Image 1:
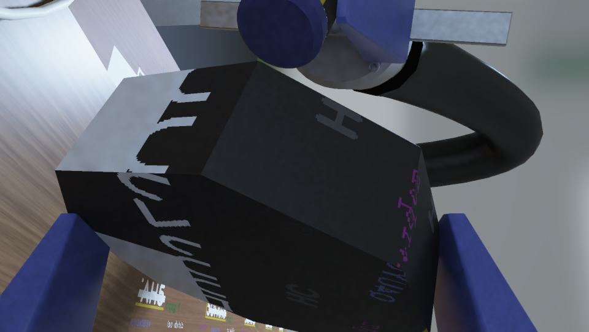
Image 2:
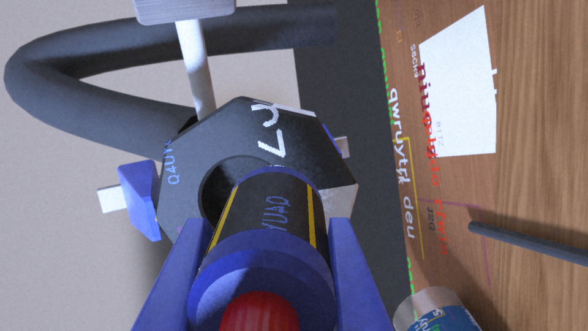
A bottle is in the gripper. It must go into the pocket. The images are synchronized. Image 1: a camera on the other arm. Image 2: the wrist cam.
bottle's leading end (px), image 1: x=276, y=33
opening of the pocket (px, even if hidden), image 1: x=286, y=185
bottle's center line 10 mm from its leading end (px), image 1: x=288, y=15
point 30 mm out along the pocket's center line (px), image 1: x=320, y=93
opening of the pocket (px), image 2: x=244, y=200
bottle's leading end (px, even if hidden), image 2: x=275, y=207
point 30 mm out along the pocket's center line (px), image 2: x=230, y=229
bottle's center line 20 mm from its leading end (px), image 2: x=270, y=246
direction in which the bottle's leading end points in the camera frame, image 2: [0.01, -0.32, 0.95]
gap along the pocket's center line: 4.07 cm
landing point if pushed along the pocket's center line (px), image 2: x=281, y=173
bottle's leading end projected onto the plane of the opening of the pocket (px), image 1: x=218, y=149

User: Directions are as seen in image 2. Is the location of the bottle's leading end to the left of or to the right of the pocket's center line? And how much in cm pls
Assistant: 1.00 cm right

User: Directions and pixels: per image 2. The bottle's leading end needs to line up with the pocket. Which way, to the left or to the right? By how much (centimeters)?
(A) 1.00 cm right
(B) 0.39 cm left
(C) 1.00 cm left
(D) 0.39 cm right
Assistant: C

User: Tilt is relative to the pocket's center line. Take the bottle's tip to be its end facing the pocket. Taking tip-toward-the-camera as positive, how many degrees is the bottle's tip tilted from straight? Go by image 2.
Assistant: 6.7 degrees

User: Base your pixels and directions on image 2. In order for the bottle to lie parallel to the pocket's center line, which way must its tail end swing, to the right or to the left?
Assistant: left

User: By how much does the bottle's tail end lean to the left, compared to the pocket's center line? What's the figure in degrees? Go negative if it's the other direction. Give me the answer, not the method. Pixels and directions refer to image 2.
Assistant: -2.2

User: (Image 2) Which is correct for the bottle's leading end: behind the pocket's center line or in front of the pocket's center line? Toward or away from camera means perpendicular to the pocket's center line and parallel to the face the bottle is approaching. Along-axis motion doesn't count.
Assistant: in front

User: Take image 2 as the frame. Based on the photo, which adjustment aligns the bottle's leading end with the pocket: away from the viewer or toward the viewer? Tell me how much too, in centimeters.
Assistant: 1.43 cm away

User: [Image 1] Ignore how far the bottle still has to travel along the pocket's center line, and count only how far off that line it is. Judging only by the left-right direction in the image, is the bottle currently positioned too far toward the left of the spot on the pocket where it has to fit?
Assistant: Yes

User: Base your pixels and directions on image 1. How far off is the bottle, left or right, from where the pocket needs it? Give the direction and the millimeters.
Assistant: 17.2 mm left
